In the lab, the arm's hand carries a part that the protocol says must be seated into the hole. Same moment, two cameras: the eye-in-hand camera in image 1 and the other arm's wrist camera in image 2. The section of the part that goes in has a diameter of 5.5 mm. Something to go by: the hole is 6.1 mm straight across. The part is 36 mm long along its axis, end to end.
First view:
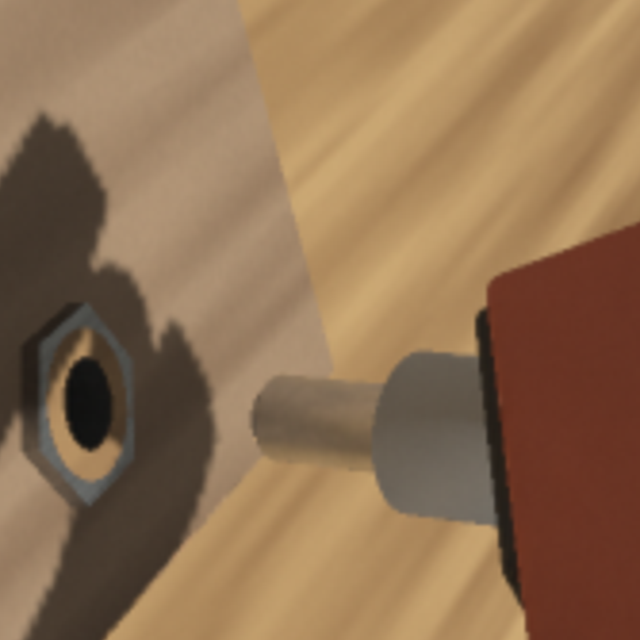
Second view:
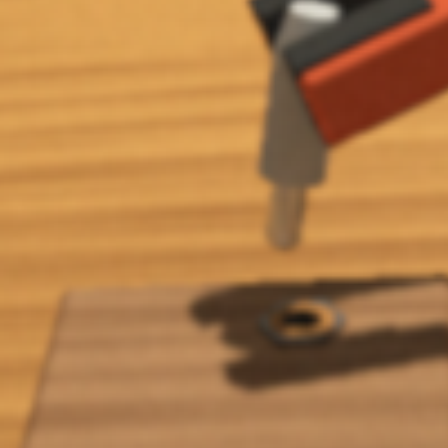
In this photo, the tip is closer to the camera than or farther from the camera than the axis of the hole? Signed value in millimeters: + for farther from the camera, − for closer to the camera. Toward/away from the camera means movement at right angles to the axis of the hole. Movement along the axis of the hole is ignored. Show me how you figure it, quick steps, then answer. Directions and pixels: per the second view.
The second view: tip at x=282, y=244, hole at x=301, y=319
The first view: tip at x=268, y=416, hole at x=87, y=403
Let g be the gap along the axis, d the offset away from the second view's camera, and s the offset to the right in the second view
s ≈ -2.0 mm
In the second view it looks 11.2 mm out along the axis: 0.87 g + 0.5 d = 11.2
In the first view it looks 1.5 mm across the axis (down is positive): 0.88 d + 0.48 s = 1.5
Solving: g = 11.3 mm, d = 2.8 mm
So: 2.8

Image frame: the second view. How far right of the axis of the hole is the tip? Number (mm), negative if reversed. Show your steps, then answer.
Tip at x=282, y=244, hole at x=301, y=319
Gap along the axis ≈ 11.3 mm
Pushed straight in, it lands at x=287, y=311
Its miss has a component of 13.5 px left
Scale that way ≈ 6.76 px/mm
Offset = 13.5 / 6.76 = 2.0 mm
So: -2.0

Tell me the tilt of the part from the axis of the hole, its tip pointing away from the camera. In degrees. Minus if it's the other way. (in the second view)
-3
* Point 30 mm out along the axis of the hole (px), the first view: x=525, y=375
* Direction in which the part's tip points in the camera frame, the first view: [-0.81, -0.08, 0.58]
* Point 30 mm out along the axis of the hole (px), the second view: x=287, y=135
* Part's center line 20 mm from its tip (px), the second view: x=299, y=117
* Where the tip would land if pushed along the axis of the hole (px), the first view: x=114, y=425
